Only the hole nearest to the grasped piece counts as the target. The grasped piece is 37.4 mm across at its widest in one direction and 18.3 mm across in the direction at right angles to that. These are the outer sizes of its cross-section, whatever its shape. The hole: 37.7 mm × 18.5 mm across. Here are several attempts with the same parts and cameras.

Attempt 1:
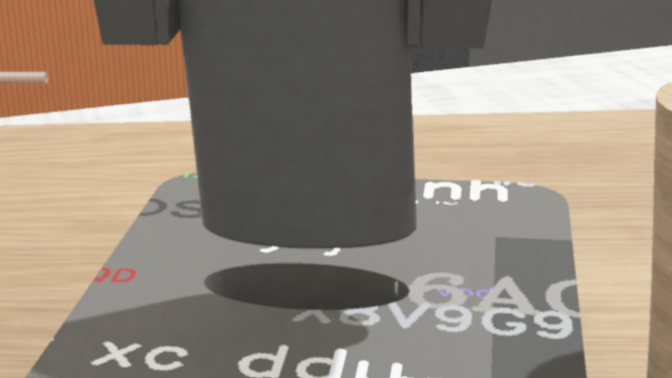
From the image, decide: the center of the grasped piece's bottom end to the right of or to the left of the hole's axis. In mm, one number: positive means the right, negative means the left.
0.5
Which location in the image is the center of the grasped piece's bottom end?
[306, 228]

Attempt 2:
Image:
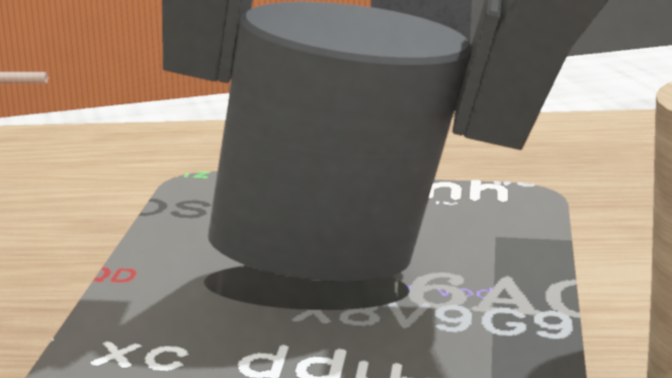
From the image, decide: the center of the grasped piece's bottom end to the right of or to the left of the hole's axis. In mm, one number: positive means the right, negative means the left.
0.8
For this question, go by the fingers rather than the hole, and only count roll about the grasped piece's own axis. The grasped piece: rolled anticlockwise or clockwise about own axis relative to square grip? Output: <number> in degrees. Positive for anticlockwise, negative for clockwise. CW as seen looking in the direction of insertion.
12
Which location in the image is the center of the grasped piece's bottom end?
[308, 250]

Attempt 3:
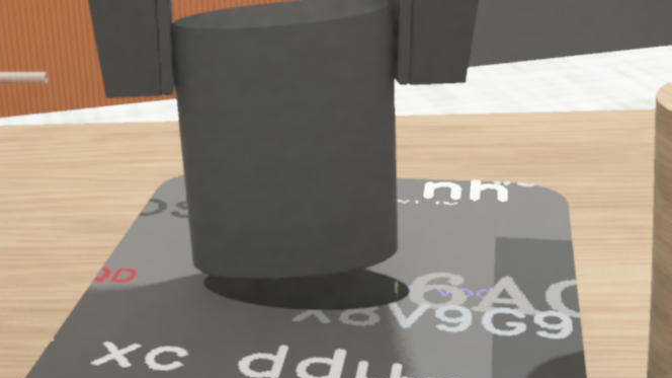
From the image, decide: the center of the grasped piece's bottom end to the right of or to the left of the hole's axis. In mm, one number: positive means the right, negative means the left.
-1.7
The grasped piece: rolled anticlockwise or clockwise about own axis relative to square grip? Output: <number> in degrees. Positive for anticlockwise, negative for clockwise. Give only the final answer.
0
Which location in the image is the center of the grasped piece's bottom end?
[295, 259]
